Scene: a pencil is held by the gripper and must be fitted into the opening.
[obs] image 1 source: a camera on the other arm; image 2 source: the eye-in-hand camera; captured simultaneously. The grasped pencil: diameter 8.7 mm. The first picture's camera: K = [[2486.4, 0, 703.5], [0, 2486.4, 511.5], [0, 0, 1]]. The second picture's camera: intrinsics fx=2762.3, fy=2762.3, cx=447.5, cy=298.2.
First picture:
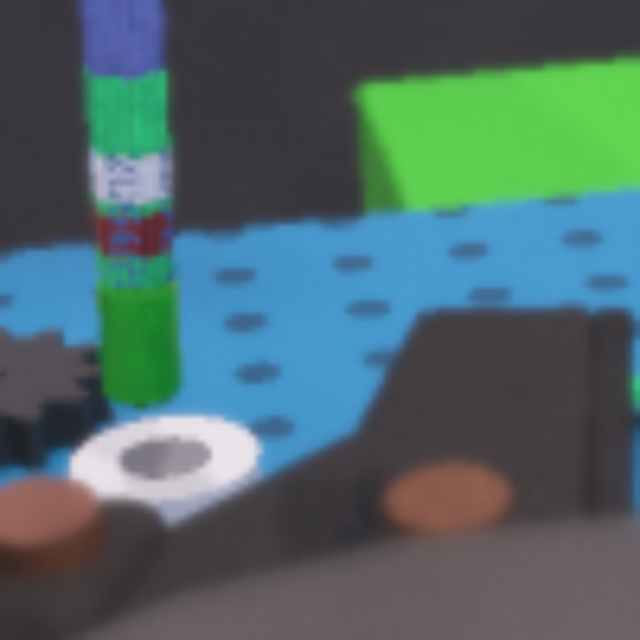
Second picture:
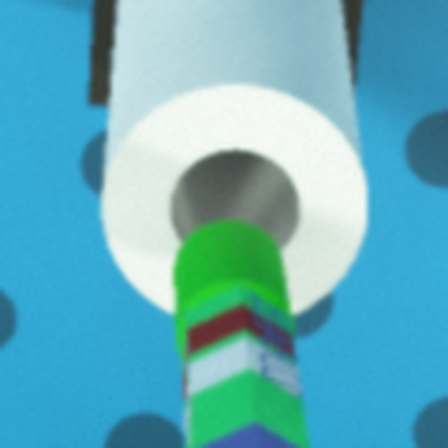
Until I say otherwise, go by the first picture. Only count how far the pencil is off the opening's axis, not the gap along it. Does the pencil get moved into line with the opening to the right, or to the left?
right
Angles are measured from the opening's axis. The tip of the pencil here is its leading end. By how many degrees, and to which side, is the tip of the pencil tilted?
4° to the left
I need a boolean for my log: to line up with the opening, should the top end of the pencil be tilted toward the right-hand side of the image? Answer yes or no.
no
